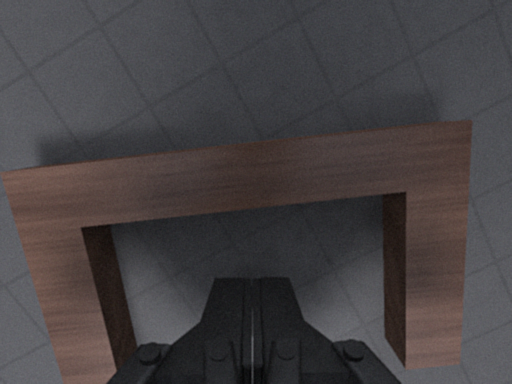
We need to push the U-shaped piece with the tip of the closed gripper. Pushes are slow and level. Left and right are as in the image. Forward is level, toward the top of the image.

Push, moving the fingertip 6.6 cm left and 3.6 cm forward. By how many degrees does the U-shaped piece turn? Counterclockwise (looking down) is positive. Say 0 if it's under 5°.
-15

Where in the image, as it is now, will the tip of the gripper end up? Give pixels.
(24, 189)
